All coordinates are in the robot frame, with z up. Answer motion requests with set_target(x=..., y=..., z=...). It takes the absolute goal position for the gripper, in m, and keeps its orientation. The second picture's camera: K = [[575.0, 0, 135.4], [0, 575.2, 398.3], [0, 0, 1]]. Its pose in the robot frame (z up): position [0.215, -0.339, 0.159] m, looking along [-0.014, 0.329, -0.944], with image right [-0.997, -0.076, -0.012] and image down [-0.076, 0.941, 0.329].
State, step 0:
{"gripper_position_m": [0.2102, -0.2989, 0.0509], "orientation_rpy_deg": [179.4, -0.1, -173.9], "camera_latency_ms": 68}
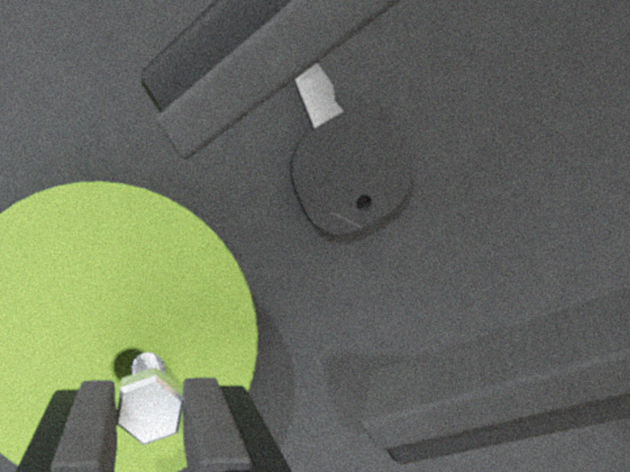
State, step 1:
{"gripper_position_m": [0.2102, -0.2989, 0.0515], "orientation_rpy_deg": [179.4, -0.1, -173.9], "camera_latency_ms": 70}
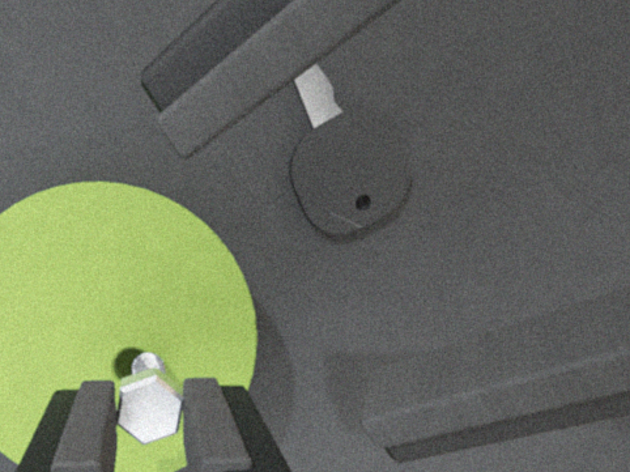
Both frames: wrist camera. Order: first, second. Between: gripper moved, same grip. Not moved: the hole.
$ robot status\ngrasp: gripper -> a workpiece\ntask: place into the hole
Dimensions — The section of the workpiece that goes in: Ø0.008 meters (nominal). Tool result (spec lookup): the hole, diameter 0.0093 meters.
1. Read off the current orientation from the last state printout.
[179.4, -0.1, -173.9]

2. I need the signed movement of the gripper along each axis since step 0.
[0.0000, 0.0000, 0.0006]
